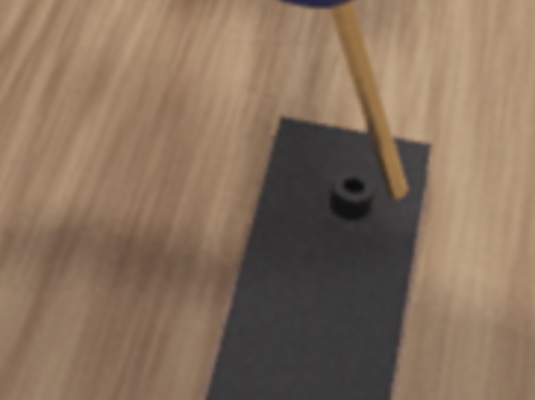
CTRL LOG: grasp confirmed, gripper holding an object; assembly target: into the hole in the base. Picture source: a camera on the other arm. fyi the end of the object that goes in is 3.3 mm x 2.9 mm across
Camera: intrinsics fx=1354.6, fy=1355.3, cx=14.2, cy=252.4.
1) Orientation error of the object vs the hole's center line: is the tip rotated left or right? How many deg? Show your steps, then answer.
Tip at (397, 192)
30 mm back along its center line: (353, 46)
If it were straight, that would be at (434, 50)
The difference has a component of 79.8 px left
At about 7.12 px/mm, that's 79.8 / 7.12 = 11.2 mm
Its top leans asin(11.2 / 30) = 22° that way, so its tip points right
So: 22° right
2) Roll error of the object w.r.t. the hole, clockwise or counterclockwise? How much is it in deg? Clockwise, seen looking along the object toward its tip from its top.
Unclear from this view: somewhere between 42° clockwise and 6° counterclockwise. A closer look or another angle would help.
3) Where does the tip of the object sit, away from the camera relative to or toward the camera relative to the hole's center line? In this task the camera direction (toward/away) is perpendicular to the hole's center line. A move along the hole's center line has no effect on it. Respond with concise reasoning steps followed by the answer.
Tip at (397, 192), hole at (354, 185)
Gap along the axis ≈ 9.3 mm
Pushed straight in, it lands at (387, 230)
Its miss has a component of 37.0 px toward the camera
Scale that way ≈ 4.36 px/mm
Offset = 37.0 / 4.36 = 8.5 mm
So: toward
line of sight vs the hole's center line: 44°
